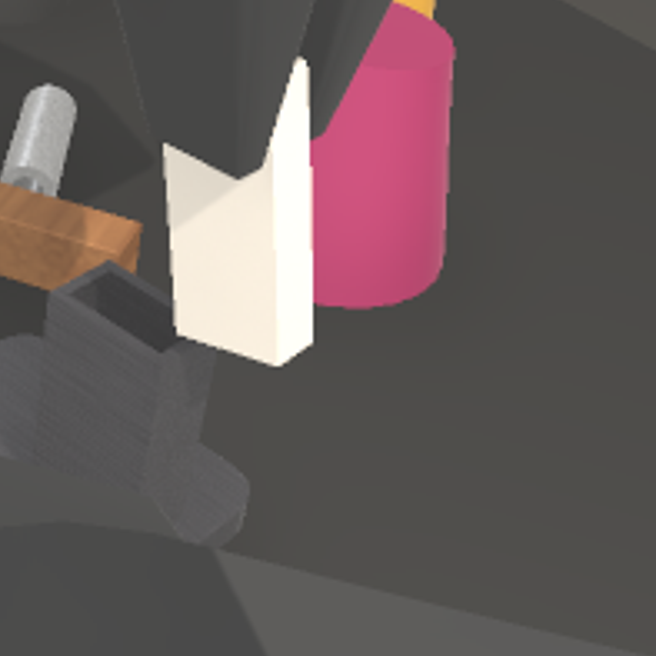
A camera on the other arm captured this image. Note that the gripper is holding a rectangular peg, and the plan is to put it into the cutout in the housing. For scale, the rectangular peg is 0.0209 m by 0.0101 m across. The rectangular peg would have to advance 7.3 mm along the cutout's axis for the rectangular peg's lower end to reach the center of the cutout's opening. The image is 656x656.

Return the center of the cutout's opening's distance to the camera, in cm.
22.3 cm

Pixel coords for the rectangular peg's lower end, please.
(243, 337)

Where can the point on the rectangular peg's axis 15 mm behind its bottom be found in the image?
(240, 255)

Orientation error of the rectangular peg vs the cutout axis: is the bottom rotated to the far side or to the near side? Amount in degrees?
9 degrees to the near side

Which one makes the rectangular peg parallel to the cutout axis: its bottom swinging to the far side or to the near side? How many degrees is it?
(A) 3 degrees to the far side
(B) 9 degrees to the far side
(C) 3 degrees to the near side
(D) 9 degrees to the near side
B

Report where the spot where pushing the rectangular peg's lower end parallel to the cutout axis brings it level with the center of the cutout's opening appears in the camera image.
(236, 371)

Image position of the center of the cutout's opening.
(134, 310)

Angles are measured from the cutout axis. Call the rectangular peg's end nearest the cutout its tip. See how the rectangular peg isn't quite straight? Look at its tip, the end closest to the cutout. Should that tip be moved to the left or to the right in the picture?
Left

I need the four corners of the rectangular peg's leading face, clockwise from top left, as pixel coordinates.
(176, 333), (212, 311), (312, 342), (278, 367)

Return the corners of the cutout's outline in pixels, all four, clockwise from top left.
(68, 293), (110, 270), (201, 327), (160, 353)

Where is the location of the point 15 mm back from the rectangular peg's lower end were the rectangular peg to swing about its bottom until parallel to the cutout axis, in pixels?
(259, 264)

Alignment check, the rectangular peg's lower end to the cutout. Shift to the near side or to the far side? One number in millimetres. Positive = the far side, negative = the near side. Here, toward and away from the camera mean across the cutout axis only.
11.7
